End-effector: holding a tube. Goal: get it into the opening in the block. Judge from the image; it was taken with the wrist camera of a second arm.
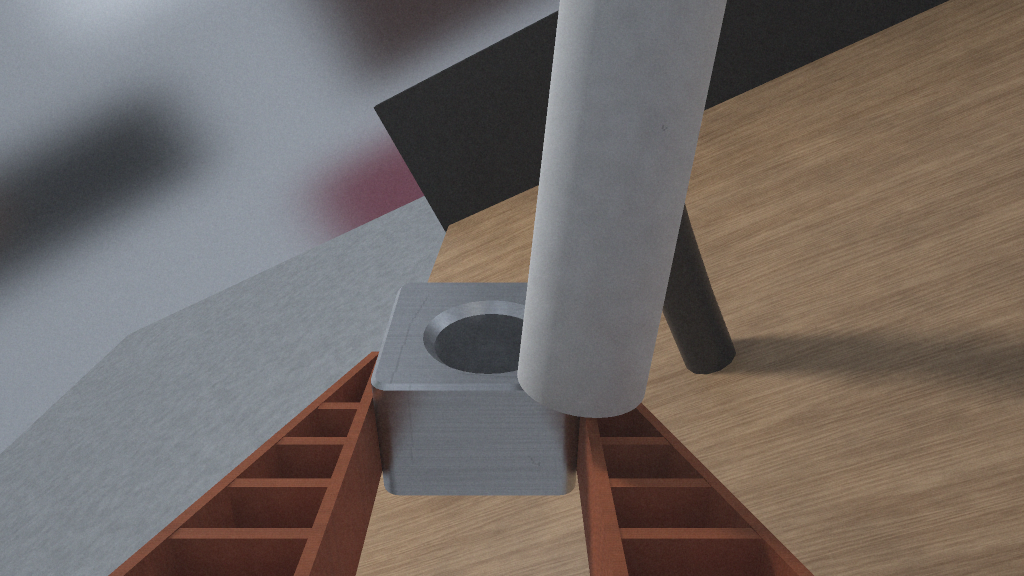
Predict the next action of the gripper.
Tilt the tube's tail end 5° left and 5° closer to the camera, pivoting on its tip. Shift the tube 16.0 mm left and 16.9 mm farther from the camera. Then slide it straight in.

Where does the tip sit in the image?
(580,380)

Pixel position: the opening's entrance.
(490,333)

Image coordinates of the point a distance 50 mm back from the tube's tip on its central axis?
(632,57)

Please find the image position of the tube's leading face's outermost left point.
(517,373)

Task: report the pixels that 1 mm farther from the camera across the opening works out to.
2.9

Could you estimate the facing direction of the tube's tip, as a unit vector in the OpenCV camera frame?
[-0.09, 0.91, 0.41]

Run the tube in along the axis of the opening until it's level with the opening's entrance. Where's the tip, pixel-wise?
(580,392)

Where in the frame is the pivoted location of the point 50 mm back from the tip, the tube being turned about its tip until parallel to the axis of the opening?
(600,60)

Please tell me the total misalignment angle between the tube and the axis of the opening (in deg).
7°
